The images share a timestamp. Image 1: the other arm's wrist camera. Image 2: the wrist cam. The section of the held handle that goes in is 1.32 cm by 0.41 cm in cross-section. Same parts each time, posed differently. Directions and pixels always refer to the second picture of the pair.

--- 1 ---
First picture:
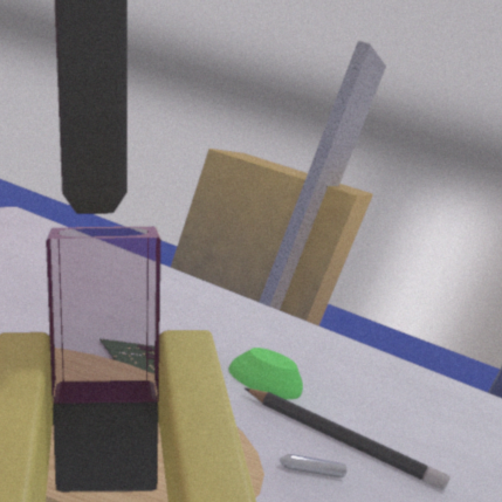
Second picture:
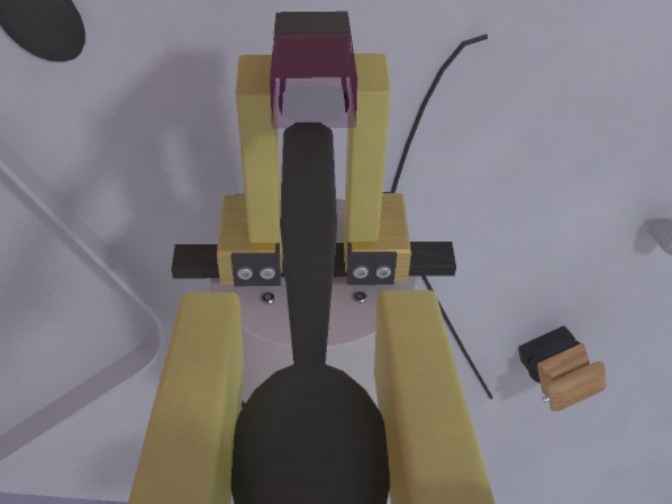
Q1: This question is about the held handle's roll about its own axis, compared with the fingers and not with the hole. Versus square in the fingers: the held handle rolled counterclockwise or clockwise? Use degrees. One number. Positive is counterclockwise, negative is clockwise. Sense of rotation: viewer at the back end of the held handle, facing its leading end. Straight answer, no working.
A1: 0.0
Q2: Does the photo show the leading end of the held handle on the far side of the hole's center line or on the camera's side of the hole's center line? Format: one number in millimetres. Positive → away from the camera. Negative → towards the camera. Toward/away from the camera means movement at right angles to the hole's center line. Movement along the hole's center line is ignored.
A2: +4
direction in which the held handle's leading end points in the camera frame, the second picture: [0.00, -0.68, 0.73]

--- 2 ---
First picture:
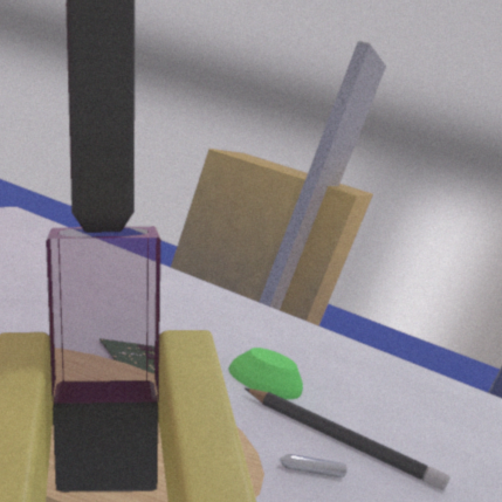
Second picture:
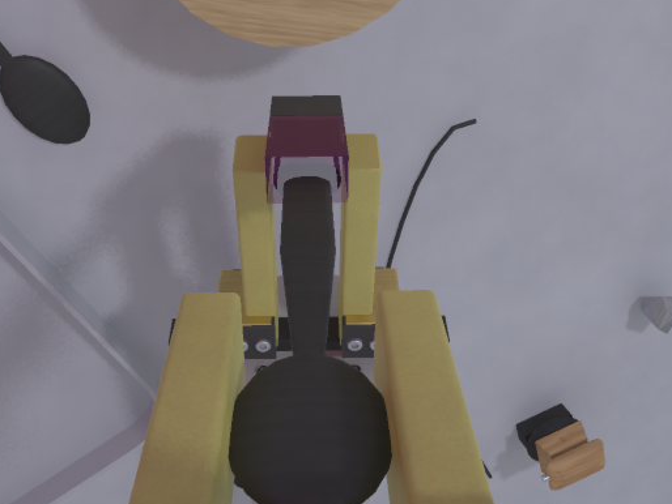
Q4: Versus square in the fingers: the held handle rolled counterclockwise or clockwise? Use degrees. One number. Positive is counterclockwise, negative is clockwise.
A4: 0.0
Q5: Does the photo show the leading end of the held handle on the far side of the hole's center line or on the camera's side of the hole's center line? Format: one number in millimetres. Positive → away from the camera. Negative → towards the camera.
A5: 0
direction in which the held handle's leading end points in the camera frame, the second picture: [0.00, -0.51, 0.86]

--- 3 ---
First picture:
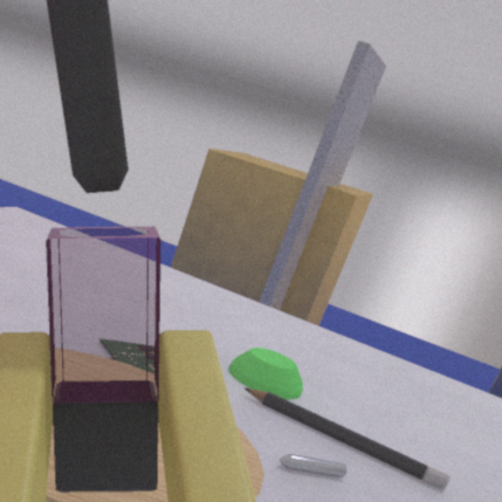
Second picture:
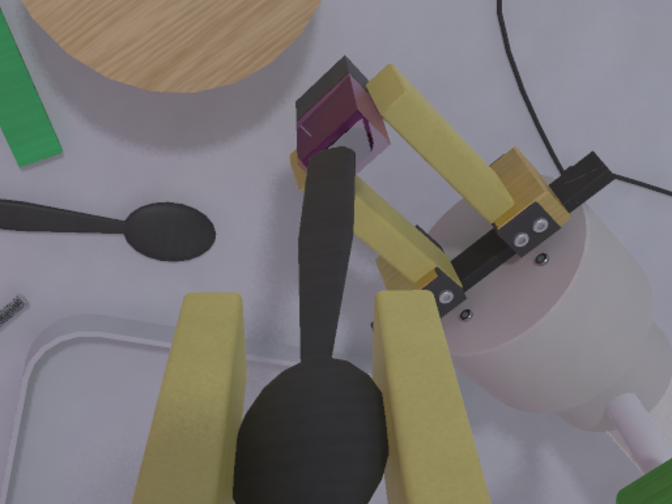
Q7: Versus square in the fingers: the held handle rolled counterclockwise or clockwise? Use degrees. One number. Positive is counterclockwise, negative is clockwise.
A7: +14.8
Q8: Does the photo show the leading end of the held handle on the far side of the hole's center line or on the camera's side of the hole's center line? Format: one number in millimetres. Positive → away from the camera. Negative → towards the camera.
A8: -4
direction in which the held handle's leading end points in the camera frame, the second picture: [0.06, -0.60, 0.79]

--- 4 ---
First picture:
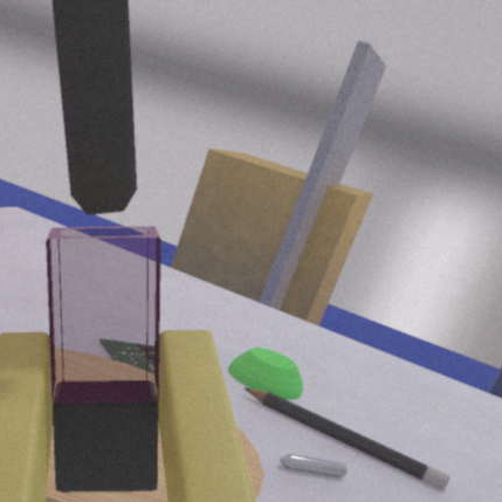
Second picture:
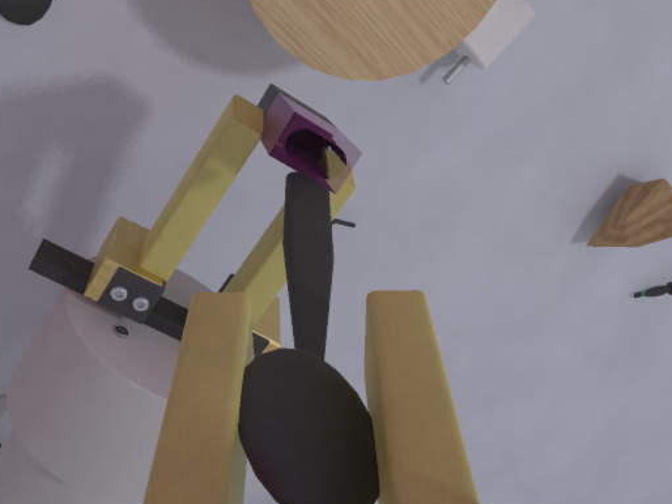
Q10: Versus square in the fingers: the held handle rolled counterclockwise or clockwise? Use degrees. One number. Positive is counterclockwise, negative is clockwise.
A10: -29.2
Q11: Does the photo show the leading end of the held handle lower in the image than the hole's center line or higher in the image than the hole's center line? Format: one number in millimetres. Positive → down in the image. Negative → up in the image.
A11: +6
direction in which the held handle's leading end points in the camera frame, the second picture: [0.00, -0.51, 0.86]

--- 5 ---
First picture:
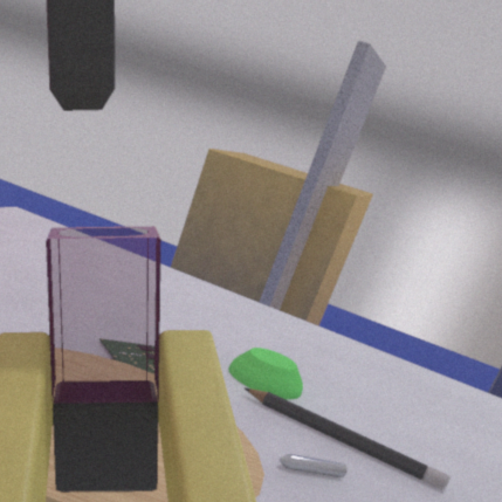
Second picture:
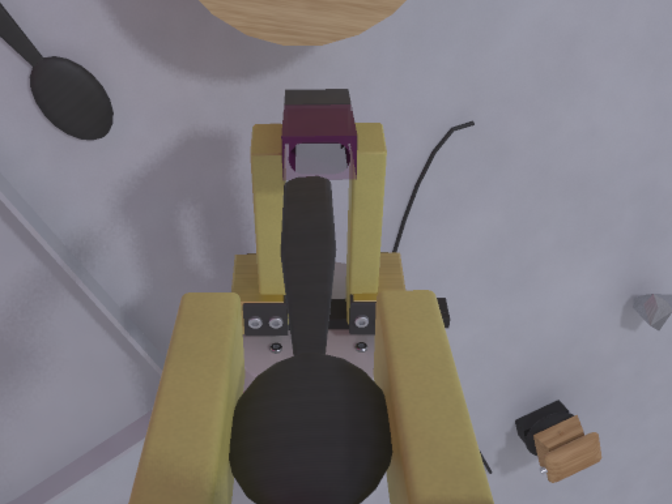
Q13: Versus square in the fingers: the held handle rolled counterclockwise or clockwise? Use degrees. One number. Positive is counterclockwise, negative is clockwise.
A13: +3.8
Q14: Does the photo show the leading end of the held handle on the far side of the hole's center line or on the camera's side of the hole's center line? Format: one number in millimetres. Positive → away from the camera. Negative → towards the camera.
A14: -2
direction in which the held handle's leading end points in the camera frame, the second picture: [0.00, -0.51, 0.86]

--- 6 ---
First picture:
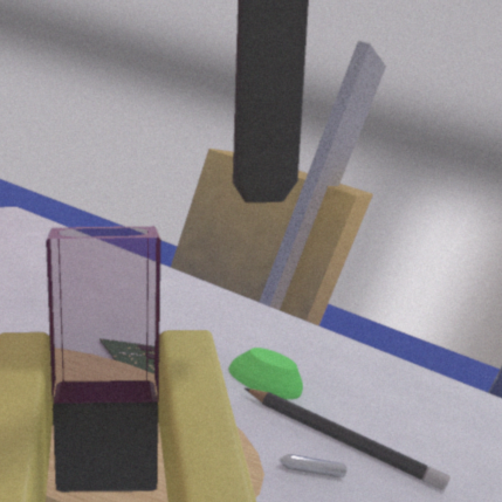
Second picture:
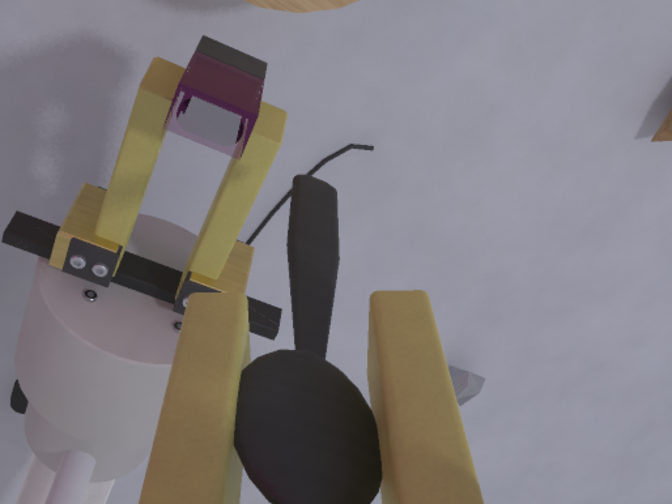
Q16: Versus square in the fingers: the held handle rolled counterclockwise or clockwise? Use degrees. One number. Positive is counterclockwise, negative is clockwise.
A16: -23.6
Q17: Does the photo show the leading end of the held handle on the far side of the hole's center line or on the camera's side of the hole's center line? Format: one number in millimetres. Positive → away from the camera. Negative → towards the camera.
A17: +10
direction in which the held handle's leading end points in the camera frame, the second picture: [0.02, -0.51, 0.86]
